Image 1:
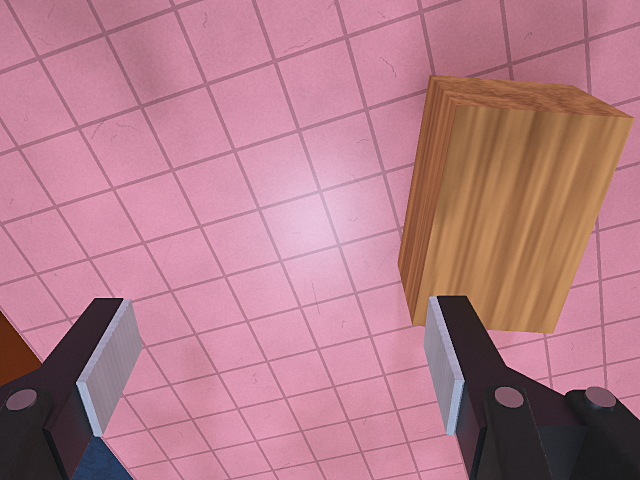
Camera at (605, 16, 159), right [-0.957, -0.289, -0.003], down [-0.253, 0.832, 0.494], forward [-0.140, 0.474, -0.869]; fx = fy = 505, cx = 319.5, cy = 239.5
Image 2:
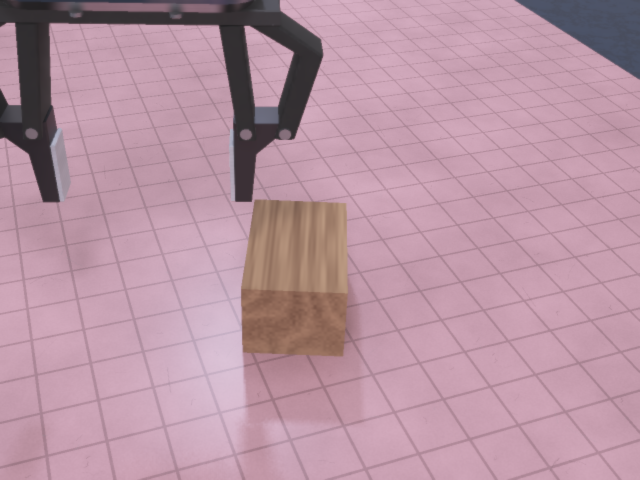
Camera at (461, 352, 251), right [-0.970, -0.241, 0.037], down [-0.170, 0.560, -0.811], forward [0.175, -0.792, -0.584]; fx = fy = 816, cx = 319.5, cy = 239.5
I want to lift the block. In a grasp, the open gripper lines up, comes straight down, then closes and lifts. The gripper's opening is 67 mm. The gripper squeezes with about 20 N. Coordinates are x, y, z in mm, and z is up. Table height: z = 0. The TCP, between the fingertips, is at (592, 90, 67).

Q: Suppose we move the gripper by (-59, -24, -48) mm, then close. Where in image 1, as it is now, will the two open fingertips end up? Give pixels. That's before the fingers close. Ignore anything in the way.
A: (387, 210) and (605, 208)

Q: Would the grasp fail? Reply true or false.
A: false

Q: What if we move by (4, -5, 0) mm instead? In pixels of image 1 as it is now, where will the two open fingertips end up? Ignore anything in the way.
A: (124, 303) and (419, 301)

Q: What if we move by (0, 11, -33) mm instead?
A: (168, 281) and (391, 279)

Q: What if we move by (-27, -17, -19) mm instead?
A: (275, 251) and (536, 249)

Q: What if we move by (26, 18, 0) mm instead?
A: (21, 355) and (297, 353)

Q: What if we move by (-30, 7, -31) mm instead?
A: (269, 297) and (492, 296)

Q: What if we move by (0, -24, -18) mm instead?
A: (172, 200) and (449, 197)

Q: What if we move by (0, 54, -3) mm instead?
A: (118, 458) and (350, 457)
